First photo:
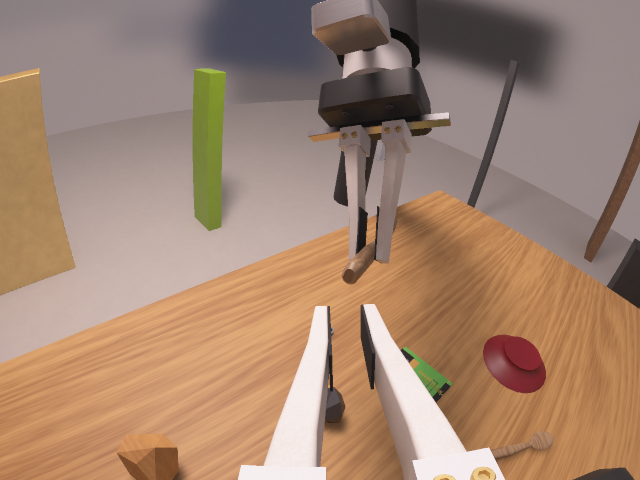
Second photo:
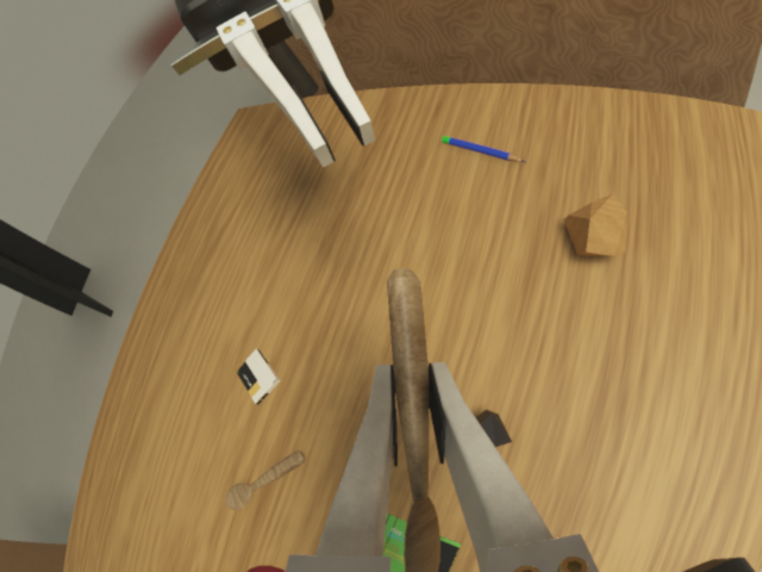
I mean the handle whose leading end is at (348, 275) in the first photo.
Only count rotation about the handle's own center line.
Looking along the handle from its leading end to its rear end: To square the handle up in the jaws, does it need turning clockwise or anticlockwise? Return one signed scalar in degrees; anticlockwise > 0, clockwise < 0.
29
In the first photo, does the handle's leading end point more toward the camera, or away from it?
toward
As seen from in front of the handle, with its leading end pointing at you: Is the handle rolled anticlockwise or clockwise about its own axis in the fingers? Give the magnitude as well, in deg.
29° clockwise
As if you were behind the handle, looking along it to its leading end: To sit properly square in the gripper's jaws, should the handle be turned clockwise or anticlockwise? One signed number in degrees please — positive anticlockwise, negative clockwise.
-29
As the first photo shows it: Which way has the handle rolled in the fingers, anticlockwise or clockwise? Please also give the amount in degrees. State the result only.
29° clockwise
